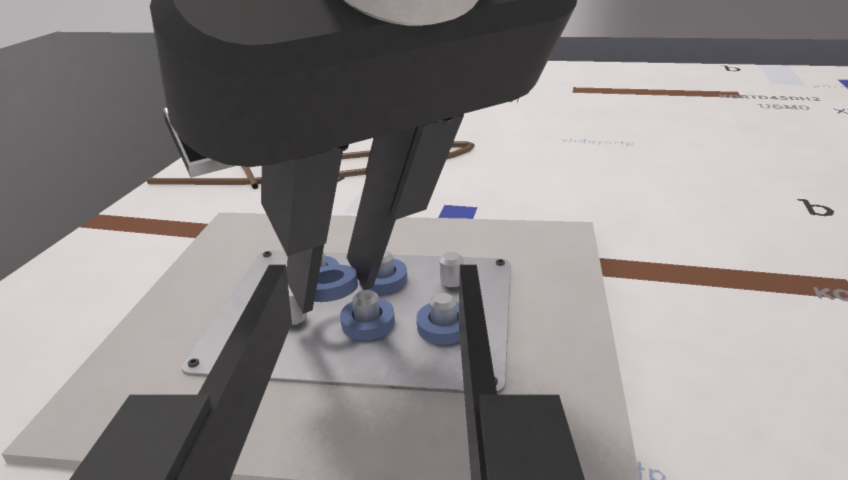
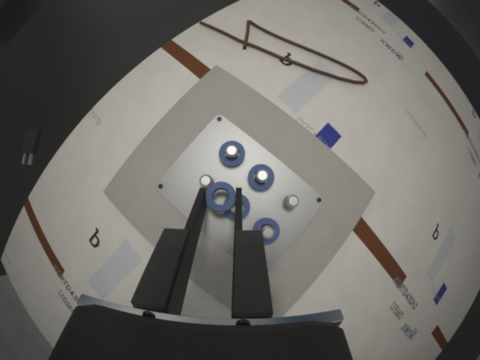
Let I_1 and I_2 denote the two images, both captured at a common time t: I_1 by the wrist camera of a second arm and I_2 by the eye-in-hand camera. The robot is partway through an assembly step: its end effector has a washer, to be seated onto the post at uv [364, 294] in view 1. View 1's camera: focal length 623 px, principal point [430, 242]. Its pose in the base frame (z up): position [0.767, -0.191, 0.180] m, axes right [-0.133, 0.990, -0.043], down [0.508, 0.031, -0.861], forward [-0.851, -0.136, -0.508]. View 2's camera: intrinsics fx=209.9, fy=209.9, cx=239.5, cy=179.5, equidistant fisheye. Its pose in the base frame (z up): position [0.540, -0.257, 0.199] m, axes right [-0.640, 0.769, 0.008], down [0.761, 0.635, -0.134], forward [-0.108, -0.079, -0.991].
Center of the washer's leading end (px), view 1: [330, 289]
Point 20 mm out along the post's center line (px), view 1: [360, 257]
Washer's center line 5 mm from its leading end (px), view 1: [328, 279]
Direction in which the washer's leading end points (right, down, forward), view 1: [0.11, 0.92, 0.38]
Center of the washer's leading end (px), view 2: [221, 197]
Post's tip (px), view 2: [236, 206]
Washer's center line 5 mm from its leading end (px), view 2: [220, 196]
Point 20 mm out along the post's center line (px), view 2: [236, 206]
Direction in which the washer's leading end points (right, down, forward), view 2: [-0.02, 0.29, 0.96]
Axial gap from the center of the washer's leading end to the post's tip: 4.1 mm
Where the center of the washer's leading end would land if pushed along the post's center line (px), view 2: [221, 197]
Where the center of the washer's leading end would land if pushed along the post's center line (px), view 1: [331, 296]

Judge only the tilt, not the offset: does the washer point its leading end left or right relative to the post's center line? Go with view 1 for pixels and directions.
Right

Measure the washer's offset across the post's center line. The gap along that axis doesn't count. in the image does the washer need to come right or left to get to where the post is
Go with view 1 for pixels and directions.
right

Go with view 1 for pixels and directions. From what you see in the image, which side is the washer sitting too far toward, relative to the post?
The left

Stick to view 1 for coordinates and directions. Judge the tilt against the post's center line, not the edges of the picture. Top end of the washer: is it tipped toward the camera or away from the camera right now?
away
